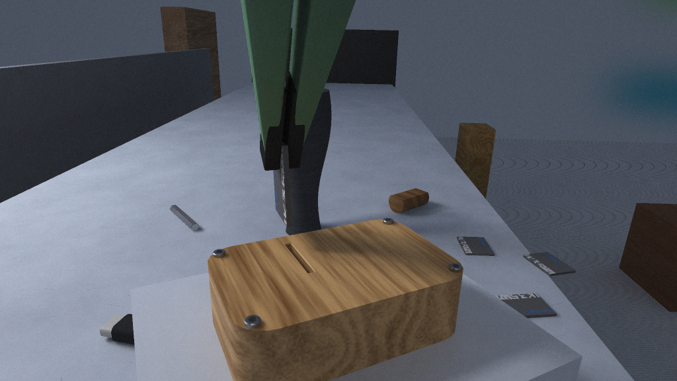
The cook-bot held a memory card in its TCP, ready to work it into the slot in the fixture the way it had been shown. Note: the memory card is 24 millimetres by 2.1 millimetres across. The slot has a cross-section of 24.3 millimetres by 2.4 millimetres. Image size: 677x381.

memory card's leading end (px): (283, 217)
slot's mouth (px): (299, 257)
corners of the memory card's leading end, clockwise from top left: (275, 210), (280, 209), (292, 226), (286, 227)
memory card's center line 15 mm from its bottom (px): (281, 182)
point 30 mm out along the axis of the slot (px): (298, 183)
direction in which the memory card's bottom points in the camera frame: [0.02, 0.97, 0.26]
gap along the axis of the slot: 8.5 mm
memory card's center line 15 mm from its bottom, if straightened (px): (282, 183)
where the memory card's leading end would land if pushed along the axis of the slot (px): (283, 236)
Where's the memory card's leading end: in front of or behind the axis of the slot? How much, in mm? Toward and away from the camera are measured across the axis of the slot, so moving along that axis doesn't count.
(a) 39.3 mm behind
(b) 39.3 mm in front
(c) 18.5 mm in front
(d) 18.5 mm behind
d
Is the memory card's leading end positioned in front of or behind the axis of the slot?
behind
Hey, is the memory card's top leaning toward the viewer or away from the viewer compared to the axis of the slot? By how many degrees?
5° away
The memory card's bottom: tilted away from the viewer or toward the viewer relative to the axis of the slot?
toward
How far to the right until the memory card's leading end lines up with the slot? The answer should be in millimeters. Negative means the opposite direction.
6.0
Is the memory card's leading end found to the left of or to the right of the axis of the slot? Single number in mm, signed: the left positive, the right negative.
6.0
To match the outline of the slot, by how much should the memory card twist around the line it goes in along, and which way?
Anticlockwise, 8°.
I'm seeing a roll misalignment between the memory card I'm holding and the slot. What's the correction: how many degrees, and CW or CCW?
8° CCW
